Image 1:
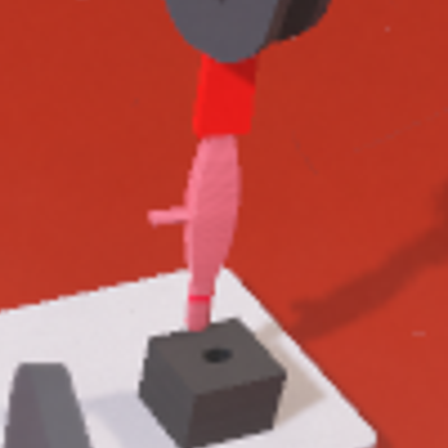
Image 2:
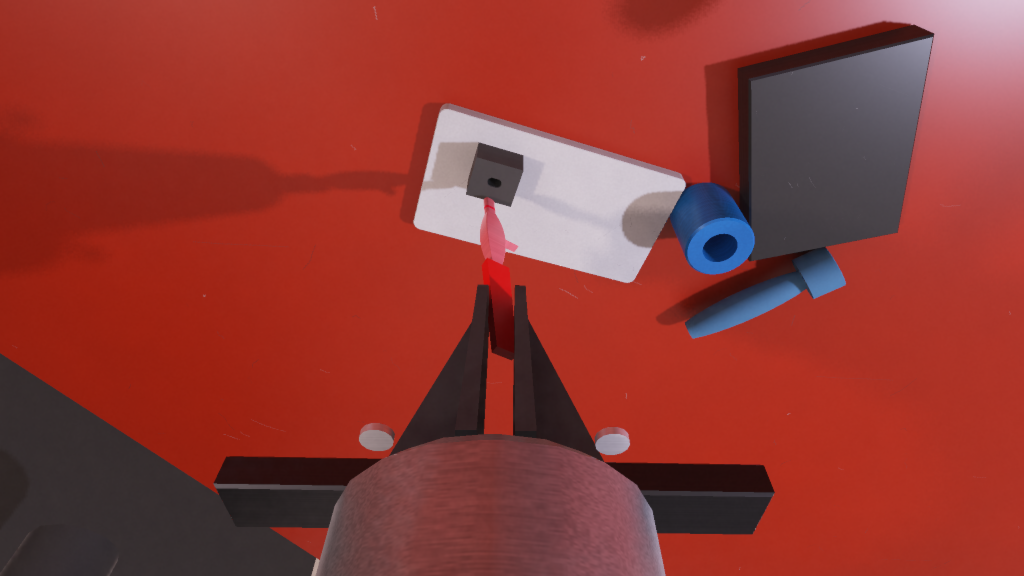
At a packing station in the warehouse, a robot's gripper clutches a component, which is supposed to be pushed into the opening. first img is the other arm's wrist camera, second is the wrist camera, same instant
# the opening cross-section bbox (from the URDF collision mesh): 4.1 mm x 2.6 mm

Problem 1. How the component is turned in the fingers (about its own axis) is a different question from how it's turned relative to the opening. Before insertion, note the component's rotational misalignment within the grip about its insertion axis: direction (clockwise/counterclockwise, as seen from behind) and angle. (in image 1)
Clockwise, 32°
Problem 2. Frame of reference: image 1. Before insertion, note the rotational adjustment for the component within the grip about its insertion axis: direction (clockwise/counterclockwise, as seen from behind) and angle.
Counterclockwise, 32°
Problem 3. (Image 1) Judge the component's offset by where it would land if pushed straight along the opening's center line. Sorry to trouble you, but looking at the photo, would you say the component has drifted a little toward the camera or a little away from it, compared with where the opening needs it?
away
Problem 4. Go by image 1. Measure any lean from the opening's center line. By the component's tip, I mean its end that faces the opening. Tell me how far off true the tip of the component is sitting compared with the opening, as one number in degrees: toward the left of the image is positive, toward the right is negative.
-4°
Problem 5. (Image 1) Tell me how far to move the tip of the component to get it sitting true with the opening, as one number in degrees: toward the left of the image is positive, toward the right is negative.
4°
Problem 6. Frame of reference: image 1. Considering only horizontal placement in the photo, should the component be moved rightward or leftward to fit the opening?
It should be moved rightward.
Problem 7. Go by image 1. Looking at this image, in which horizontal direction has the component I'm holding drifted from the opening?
To the left.
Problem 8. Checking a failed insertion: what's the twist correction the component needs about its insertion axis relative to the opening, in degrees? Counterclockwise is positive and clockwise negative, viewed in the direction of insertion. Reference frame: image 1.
16°
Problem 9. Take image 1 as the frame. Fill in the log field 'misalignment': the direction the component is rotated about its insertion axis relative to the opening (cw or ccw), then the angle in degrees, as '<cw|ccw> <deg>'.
cw 16
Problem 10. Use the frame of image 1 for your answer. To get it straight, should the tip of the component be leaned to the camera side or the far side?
Lean it 4° to the camera side.
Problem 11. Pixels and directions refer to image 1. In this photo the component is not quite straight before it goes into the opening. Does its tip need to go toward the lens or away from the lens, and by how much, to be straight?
Toward the lens, 4°
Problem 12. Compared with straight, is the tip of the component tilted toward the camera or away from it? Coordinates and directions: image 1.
The tip is tilted 4° away from the camera.
